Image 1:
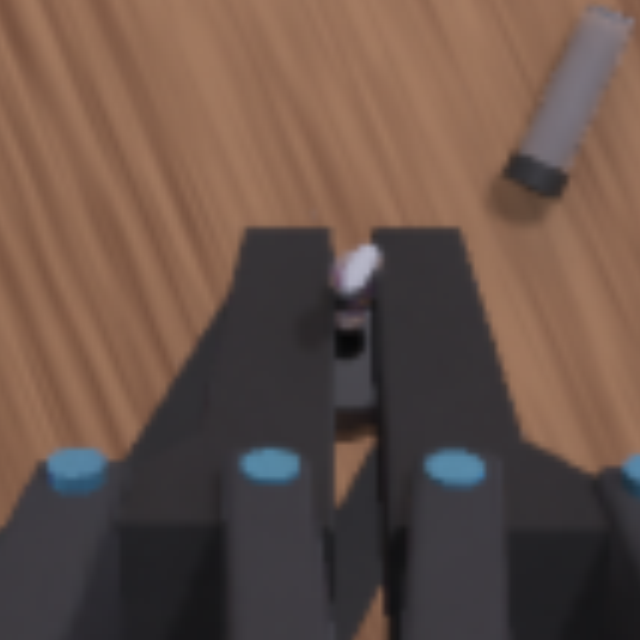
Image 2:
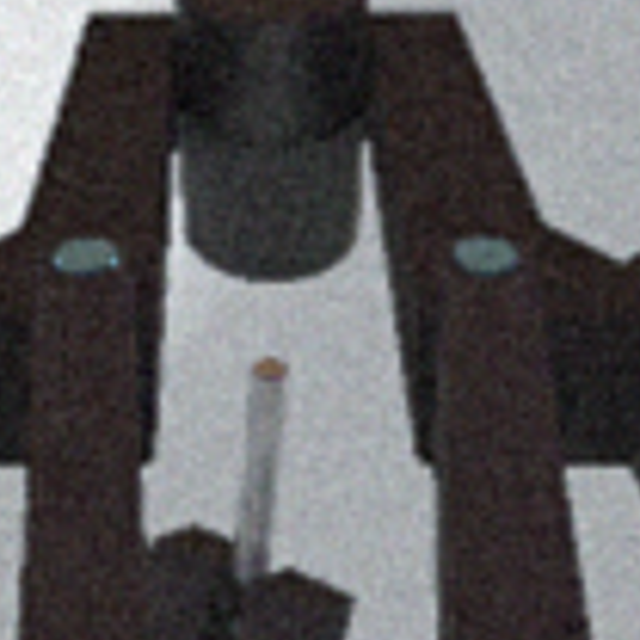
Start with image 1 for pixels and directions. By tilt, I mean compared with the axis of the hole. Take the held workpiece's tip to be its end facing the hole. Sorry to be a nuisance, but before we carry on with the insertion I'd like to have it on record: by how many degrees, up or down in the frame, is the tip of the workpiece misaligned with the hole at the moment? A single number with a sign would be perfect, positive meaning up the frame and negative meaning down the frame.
+9°
